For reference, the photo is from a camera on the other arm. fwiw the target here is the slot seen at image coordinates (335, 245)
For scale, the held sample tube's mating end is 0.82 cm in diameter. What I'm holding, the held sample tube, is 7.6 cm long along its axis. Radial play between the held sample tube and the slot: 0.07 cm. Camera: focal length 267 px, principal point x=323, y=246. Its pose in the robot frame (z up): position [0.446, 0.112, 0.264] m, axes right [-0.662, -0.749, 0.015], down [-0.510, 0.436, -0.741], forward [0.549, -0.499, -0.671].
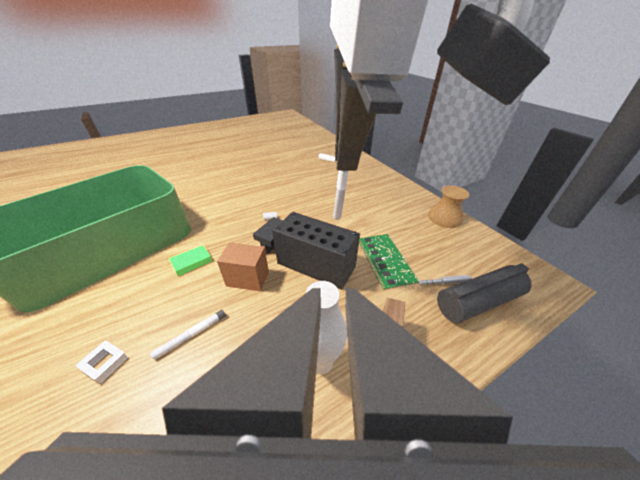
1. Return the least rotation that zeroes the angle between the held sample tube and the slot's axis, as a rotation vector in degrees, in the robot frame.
[3, 8, 0]
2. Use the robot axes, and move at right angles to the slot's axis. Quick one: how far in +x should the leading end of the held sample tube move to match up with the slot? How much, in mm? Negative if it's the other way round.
4.8
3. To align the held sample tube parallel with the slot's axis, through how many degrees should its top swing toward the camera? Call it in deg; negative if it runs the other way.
-8
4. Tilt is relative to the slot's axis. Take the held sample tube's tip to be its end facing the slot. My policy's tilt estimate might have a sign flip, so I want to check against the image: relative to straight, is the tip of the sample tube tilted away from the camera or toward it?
The tip is tilted away from the camera.
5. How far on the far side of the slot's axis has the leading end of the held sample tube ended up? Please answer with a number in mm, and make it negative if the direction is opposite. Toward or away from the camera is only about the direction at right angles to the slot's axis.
-6.6
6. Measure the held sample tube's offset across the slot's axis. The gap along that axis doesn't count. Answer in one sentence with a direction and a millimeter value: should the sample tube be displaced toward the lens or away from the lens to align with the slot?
It should be displaced 6.6 mm away from the lens.
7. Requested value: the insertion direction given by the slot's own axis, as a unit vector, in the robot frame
[0.00, 0.00, -1.00]
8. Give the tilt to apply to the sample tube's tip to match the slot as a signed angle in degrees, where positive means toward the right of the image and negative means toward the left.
+4°
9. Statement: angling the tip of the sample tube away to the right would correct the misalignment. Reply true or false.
true
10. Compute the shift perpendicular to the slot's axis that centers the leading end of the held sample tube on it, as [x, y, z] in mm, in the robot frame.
[4.8, -4.6, 0.0]
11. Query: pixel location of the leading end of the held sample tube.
x=337, y=217
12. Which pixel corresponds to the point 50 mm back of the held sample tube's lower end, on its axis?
x=343, y=176
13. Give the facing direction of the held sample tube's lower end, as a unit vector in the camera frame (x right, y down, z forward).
[-0.07, 0.64, 0.77]
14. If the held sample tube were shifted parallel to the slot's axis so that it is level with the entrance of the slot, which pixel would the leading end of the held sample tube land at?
x=335, y=249
